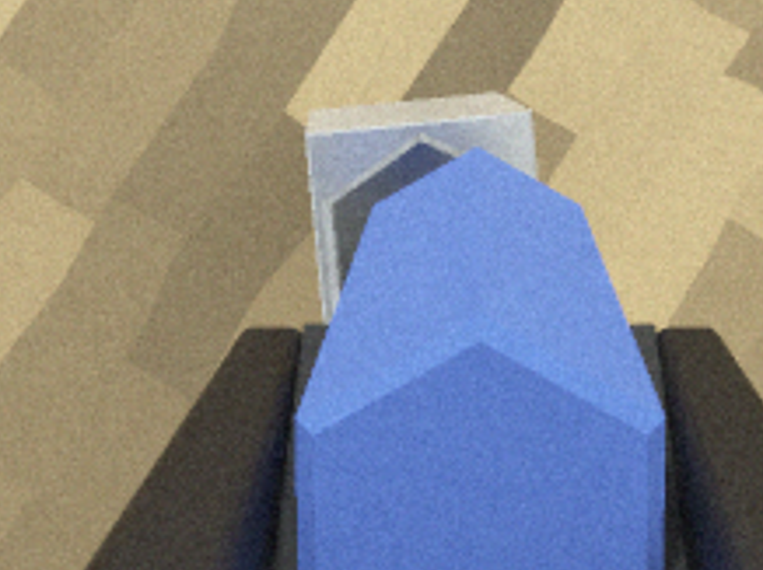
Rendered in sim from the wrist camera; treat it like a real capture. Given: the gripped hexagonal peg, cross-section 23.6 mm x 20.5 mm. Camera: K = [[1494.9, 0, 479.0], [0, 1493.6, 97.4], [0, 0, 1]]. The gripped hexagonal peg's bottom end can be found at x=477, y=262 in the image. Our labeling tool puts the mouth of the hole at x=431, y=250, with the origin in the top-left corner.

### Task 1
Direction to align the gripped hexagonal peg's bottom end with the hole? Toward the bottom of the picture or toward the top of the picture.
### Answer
down
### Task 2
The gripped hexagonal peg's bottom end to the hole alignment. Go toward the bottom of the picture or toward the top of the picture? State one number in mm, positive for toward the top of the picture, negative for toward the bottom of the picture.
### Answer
-5
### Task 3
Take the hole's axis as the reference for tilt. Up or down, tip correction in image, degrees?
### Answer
Down 3°
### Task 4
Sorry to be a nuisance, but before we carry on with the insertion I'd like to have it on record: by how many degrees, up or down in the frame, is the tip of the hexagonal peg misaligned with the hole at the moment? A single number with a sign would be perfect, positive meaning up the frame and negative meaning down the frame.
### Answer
+3°
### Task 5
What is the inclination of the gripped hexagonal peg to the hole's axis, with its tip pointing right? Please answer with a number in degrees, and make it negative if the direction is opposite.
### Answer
+5
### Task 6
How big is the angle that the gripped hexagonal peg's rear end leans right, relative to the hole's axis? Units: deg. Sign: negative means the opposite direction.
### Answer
-5
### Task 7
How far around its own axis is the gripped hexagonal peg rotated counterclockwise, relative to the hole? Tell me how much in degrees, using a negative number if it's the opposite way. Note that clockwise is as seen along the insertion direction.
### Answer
-5
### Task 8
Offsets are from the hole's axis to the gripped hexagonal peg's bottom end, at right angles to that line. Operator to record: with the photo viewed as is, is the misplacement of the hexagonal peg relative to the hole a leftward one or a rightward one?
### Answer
Rightward
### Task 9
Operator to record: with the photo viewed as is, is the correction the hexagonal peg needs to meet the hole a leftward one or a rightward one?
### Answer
Leftward
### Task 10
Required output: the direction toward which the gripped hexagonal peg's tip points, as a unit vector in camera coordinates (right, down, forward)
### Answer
[0.00, -0.11, 0.99]
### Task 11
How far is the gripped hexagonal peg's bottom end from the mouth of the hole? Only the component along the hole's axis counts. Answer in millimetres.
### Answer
Unclear when looking along the axis: probably 30 to 50 mm. A side view would help.
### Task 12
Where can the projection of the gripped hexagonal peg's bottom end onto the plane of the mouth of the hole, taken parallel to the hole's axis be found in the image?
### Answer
x=449, y=211
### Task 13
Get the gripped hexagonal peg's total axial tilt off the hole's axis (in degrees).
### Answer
6
